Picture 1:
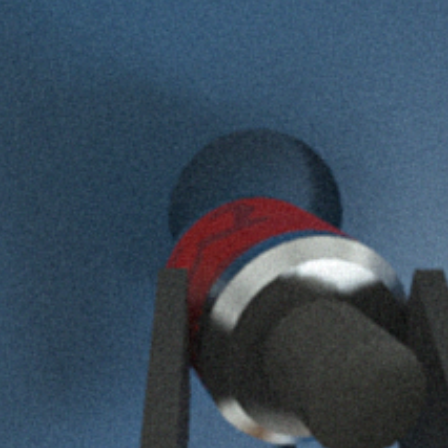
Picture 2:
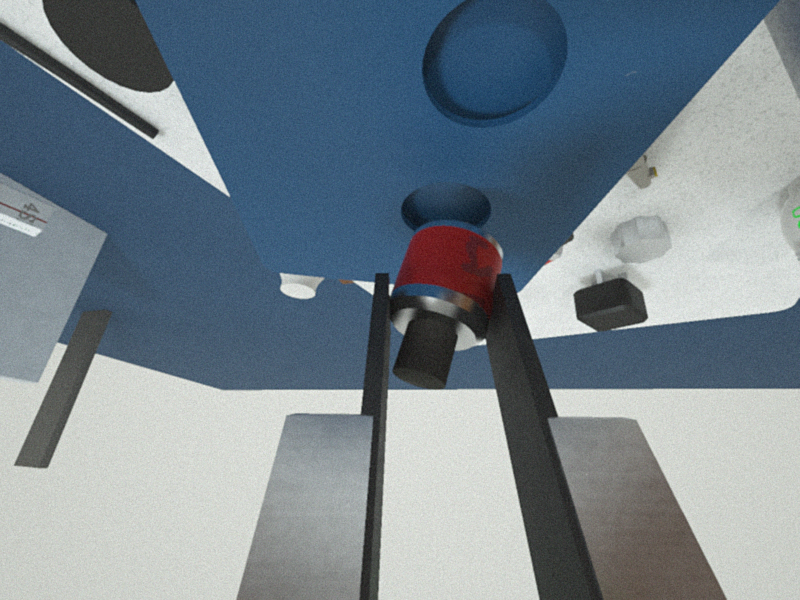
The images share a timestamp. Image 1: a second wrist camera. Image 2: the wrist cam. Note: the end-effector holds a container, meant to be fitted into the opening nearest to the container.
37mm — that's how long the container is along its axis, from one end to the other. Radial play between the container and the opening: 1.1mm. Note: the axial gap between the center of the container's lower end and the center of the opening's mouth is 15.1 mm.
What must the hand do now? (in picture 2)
Tilt the container's rear end 13° to the right and 5° further from the camera, pivoting on its leading end. Move the container 4 mm to the left and 6 mm further from the camera. Then slide it straight in.
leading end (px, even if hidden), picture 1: (243, 281)
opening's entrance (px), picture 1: (255, 218)
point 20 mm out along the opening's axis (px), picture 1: (270, 245)
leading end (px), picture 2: (457, 246)
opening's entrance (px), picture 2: (445, 213)
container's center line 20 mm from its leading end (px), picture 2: (438, 311)
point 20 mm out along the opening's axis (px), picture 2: (444, 273)
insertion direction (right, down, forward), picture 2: [0.07, -0.91, 0.41]
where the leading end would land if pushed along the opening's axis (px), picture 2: (457, 200)
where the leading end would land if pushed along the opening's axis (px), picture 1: (236, 257)
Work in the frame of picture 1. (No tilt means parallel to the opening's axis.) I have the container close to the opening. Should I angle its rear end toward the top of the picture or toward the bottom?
Top
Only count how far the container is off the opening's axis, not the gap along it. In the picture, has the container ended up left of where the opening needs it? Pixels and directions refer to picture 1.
Yes
